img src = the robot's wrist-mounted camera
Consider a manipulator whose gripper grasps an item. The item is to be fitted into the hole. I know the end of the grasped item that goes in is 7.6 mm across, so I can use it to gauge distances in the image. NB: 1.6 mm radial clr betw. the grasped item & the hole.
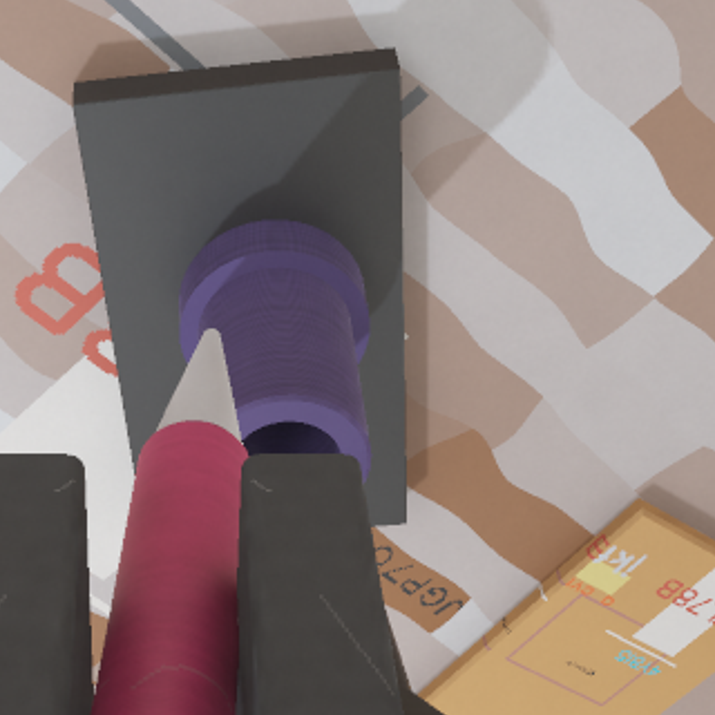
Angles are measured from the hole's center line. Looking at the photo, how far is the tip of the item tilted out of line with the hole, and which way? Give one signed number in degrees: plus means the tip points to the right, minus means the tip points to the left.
4°

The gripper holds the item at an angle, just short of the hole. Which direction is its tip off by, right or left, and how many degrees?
Right, 4 degrees

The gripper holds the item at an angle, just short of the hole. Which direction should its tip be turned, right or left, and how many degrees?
Left, 4 degrees

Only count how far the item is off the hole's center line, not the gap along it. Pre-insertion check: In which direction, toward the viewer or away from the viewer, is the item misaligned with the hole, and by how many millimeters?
Toward the viewer, 18.8 mm

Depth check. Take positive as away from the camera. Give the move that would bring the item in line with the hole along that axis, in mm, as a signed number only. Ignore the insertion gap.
+18.8

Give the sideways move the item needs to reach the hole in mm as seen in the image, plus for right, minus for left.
+6.1 mm

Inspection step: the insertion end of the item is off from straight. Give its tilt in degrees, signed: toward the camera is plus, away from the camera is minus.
-9°
